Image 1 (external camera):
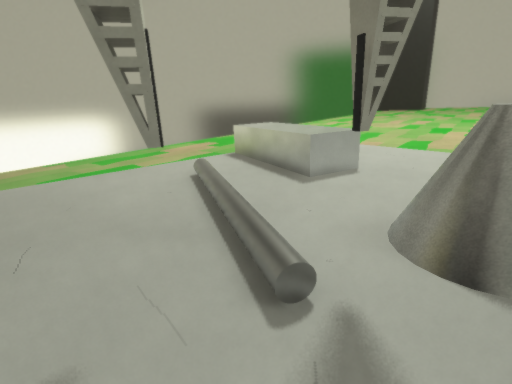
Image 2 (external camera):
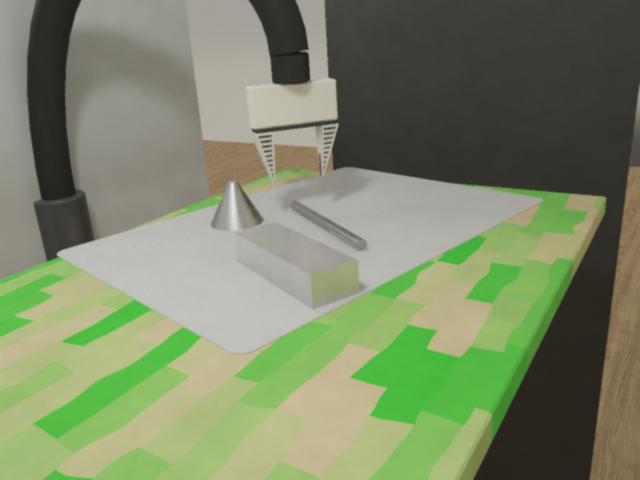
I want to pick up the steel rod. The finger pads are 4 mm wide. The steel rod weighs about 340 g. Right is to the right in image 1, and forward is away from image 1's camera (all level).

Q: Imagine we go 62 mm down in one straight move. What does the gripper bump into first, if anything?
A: The table
